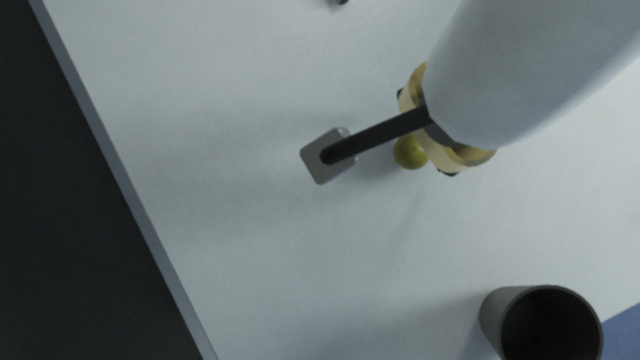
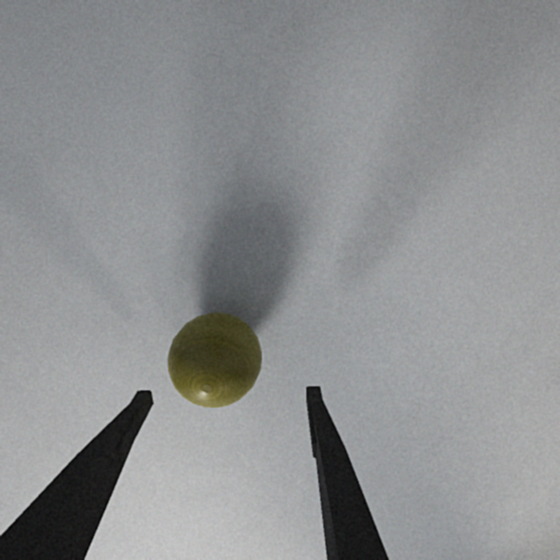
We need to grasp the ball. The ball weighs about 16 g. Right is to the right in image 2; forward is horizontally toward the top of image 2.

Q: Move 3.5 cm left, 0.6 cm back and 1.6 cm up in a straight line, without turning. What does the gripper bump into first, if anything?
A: Nothing
